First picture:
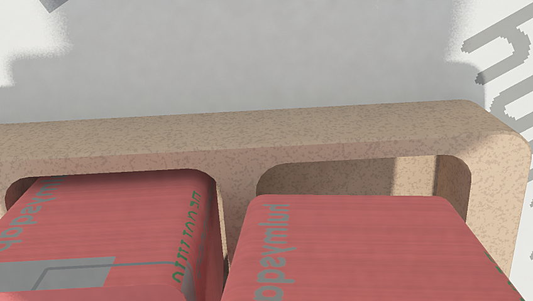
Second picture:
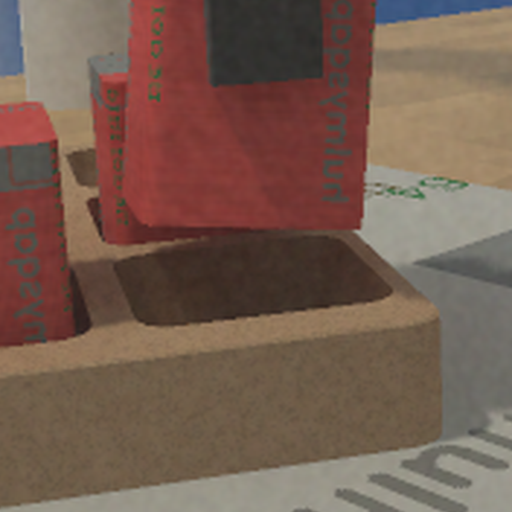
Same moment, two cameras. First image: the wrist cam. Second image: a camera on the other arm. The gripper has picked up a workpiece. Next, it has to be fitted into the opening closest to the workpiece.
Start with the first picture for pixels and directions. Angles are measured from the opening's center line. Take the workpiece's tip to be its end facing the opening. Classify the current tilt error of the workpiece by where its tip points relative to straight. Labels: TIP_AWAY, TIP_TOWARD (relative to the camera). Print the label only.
TIP_AWAY
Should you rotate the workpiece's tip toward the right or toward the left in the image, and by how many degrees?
Toward the left, 3°
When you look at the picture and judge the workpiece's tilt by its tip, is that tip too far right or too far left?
The tip is too far right.
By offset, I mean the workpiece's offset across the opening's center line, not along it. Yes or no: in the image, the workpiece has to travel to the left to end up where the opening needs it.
No
